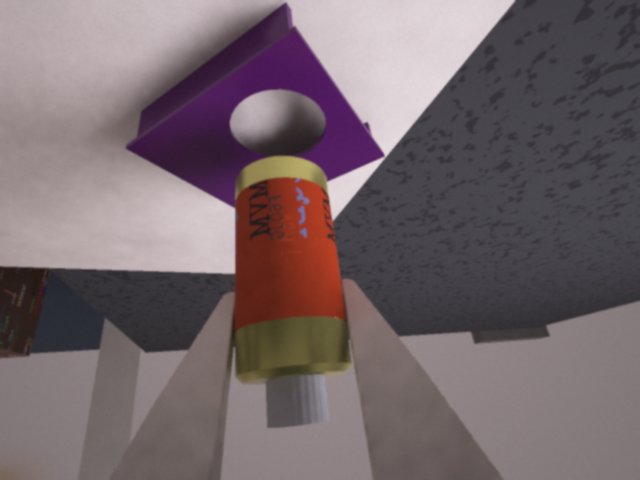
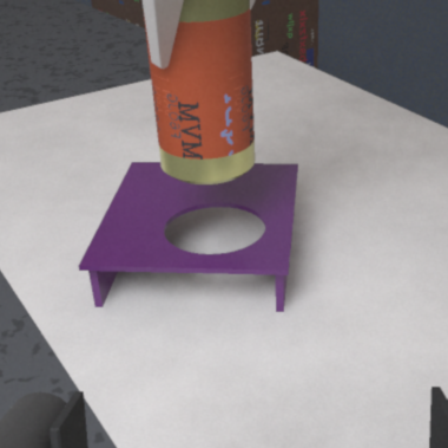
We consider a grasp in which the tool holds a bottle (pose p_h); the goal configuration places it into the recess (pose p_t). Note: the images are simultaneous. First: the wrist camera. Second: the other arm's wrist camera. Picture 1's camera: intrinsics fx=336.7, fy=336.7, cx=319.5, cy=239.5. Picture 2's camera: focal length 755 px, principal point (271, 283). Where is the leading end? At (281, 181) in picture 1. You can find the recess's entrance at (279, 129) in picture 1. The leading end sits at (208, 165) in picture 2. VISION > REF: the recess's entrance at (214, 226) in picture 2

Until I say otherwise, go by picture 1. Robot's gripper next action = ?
It's lined up and straight, so slide it straight in.
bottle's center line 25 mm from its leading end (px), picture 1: (285, 239)
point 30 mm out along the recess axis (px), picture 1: (283, 189)
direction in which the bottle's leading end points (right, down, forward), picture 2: [0.02, 0.83, 0.56]
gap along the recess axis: 25 mm
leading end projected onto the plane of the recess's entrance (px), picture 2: (212, 225)
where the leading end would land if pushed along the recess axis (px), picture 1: (278, 131)
